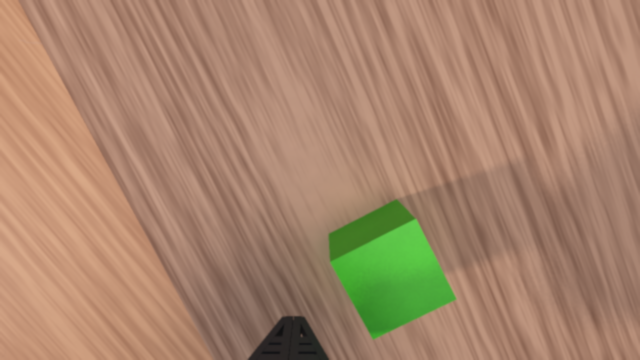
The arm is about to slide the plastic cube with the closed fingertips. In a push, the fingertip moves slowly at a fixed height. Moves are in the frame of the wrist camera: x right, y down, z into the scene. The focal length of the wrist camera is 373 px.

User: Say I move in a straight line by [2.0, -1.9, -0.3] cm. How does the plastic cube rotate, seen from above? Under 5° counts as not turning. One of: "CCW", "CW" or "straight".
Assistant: CW

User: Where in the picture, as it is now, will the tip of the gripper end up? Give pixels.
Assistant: [352, 268]

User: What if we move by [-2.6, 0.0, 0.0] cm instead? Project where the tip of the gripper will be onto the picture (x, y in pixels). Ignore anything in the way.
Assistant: [220, 321]

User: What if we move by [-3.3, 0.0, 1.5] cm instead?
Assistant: [211, 306]

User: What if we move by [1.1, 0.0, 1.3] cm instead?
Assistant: [323, 307]

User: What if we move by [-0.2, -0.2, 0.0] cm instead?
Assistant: [286, 314]
